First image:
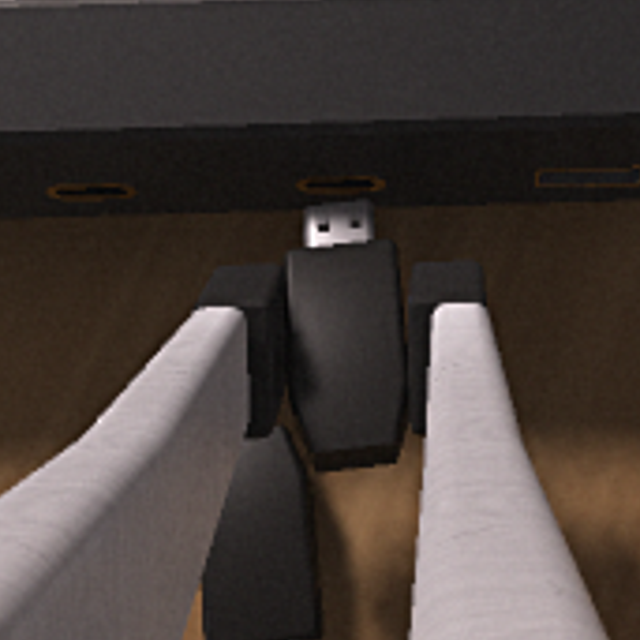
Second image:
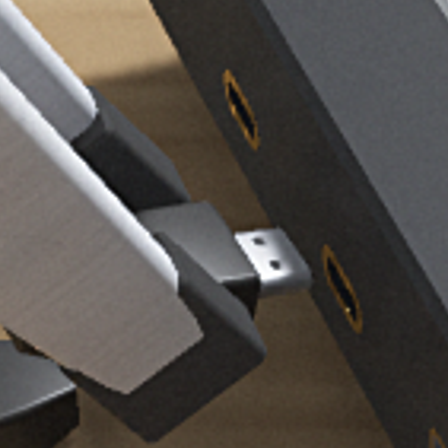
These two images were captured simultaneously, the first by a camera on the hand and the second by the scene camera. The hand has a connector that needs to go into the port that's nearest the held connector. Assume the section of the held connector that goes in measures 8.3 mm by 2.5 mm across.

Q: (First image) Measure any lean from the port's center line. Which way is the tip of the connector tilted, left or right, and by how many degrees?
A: Left, 5 degrees
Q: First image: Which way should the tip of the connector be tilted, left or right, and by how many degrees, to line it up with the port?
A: Right, 5 degrees
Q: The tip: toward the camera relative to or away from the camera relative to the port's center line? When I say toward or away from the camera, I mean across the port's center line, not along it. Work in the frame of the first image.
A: Toward
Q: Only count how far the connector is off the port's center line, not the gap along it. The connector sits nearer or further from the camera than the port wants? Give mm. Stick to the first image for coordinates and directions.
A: Nearer, 5.7 mm.
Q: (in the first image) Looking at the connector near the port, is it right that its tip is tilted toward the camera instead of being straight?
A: No
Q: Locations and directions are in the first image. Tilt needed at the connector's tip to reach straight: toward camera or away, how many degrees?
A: Toward, 13°
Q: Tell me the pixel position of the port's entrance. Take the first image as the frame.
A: (340, 184)
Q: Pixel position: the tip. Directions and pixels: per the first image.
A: (338, 206)
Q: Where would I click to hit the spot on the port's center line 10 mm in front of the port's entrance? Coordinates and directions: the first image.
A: (338, 265)
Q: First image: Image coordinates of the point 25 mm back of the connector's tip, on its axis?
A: (352, 412)
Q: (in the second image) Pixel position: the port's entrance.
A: (342, 288)
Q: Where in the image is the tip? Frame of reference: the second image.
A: (295, 258)
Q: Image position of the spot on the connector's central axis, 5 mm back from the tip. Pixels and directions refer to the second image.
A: (248, 266)
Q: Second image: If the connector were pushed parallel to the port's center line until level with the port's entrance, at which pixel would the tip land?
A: (343, 246)
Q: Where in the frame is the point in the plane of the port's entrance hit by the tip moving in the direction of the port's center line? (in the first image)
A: (339, 167)
